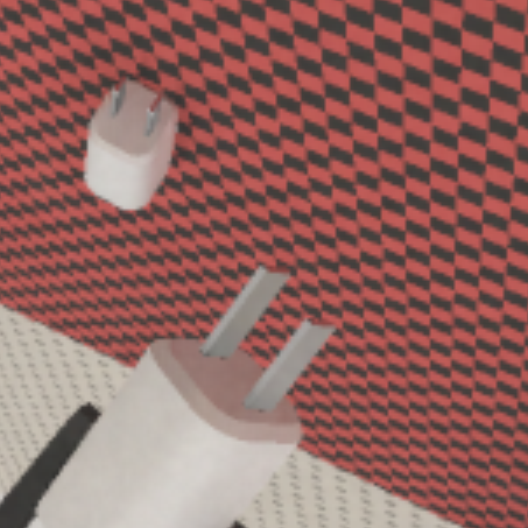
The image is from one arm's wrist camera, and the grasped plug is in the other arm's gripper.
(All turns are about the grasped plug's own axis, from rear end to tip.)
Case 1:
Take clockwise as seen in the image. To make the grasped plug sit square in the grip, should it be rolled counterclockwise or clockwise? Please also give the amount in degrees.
counterclockwise, 28°
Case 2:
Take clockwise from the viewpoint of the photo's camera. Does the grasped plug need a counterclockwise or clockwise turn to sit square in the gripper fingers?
counterclockwise
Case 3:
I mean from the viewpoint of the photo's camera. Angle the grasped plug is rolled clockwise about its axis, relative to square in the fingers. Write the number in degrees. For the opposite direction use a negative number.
28
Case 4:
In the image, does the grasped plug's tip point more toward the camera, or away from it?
toward
